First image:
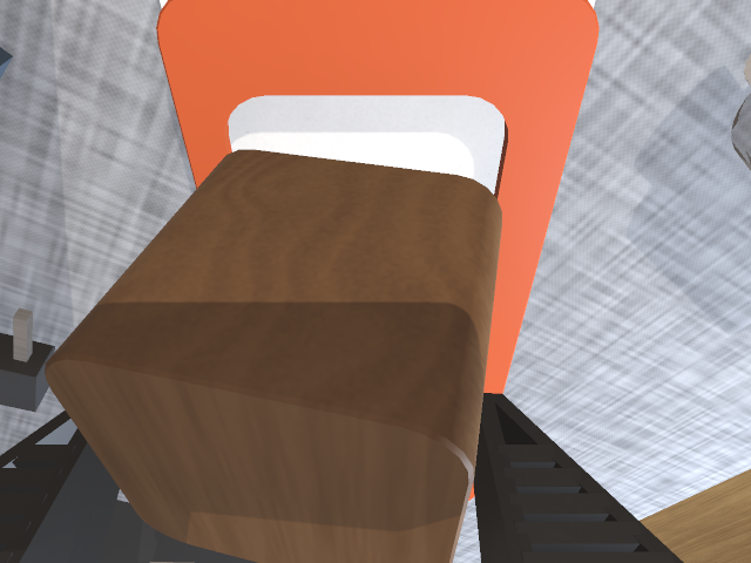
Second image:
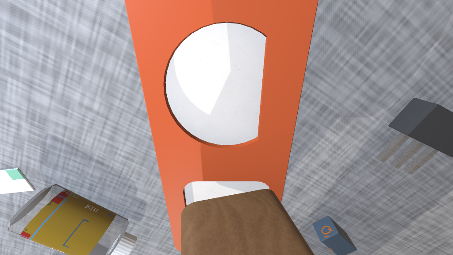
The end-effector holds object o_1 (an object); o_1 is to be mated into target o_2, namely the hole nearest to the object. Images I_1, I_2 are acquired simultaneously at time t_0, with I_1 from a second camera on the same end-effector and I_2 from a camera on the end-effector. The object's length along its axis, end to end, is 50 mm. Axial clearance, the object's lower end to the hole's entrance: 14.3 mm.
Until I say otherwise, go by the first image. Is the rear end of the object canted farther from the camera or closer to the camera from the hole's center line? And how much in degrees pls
Farther, 1°
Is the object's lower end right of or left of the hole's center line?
Left
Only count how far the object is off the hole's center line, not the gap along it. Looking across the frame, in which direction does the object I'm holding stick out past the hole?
To the left.
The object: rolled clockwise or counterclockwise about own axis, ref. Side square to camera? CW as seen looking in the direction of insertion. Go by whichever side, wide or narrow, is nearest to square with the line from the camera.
Counterclockwise
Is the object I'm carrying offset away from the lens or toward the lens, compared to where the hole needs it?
It's offset away from the lens.
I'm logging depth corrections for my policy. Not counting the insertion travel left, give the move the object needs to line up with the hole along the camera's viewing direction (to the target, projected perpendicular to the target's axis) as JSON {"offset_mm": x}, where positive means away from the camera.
{"offset_mm": -4.6}
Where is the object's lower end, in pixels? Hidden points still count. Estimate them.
(356, 275)
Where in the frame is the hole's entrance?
(367, 218)
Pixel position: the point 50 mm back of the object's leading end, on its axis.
(267, 501)
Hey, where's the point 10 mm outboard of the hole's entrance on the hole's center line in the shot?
(366, 246)
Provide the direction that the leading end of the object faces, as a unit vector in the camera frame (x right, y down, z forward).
[0.23, -0.66, 0.71]
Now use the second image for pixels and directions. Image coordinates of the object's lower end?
(230, 228)
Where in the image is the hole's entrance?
(226, 212)
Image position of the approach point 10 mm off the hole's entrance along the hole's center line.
(226, 226)
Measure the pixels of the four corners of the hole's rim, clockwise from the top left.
(181, 181), (272, 181), (263, 238), (189, 238)
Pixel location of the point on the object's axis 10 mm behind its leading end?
(235, 244)
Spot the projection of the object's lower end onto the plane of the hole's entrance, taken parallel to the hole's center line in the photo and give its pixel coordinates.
(230, 208)
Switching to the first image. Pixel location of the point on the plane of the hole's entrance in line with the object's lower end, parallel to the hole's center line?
(357, 234)
